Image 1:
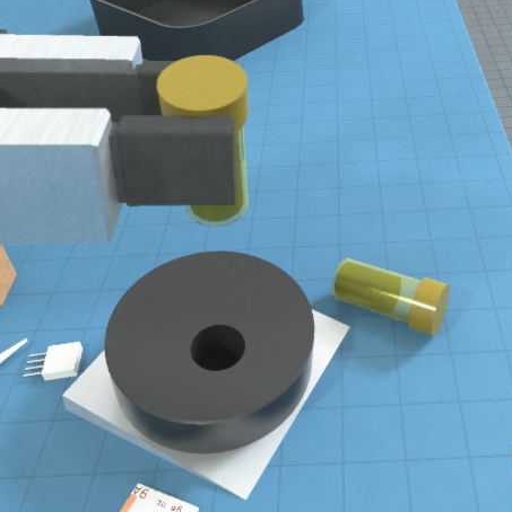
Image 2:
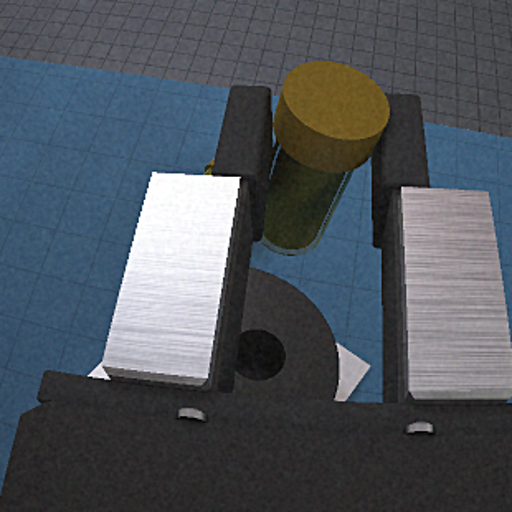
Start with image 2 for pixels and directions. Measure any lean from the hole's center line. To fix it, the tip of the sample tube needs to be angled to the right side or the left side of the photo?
It needs to be angled to the right side.

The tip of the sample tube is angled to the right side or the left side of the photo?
It is angled to the left side.

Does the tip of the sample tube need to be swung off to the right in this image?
Yes.

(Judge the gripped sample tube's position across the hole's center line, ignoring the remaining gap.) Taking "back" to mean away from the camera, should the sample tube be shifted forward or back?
forward

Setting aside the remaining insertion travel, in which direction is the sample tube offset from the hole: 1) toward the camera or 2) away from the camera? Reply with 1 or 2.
2

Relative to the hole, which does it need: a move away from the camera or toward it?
toward
